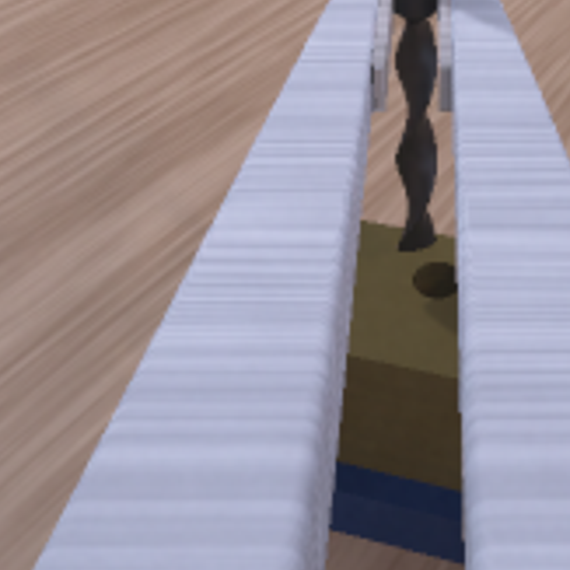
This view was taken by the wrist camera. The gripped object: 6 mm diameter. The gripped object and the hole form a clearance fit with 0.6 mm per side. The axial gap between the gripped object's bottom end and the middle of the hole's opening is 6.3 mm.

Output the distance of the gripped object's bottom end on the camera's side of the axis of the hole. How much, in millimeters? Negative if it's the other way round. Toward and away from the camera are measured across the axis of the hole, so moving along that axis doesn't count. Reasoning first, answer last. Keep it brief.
Lower end at (416, 244), hole at (437, 279)
Gap along the axis ≈ 6.3 mm
Pushed straight in, it lands at (417, 282)
Its miss has a component of 2.4 px closer to the camera
Scale that way ≈ 5.16 px/mm
Offset = 2.4 / 5.16 = 0.5 mm
Final answer: 0.5

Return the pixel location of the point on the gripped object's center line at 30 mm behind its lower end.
(416, 50)

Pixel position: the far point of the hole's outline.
(437, 261)

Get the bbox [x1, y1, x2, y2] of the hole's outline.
[413, 261, 462, 298]

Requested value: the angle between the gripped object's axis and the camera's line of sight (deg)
52°

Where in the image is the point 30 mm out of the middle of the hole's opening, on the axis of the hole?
(438, 92)

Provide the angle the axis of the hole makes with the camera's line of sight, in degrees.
49°
